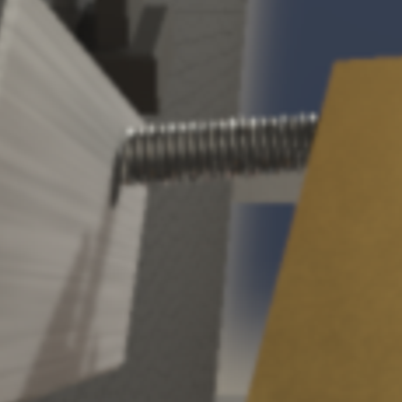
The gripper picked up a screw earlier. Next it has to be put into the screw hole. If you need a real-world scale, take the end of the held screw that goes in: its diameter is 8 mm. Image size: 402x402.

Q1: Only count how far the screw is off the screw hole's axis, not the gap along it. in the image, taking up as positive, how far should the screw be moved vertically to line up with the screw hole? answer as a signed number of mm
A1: -2.4 mm
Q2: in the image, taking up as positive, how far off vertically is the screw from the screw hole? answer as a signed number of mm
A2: +2.4 mm
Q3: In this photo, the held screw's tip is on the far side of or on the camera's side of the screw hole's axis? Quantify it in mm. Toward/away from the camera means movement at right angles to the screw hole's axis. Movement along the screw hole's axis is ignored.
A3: Hard to tell from this view: probably between 7.0 mm to the camera's side and 4.0 mm to the far side. A closer look or another angle would help.
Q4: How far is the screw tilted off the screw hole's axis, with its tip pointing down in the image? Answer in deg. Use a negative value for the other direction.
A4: 5.8
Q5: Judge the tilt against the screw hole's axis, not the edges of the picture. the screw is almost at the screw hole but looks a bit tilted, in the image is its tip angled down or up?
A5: its tip is angled down.
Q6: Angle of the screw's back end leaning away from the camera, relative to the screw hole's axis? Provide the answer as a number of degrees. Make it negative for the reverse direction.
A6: -4.7
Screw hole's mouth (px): (117, 175)
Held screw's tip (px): (126, 157)
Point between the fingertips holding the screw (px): (395, 110)
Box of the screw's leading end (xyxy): [118, 127, 133, 187]
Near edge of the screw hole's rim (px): (111, 176)
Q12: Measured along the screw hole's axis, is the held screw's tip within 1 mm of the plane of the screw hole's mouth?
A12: Yes
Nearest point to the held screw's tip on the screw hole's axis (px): (121, 176)
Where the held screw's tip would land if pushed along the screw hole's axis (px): (122, 156)
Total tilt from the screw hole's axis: 7.4°
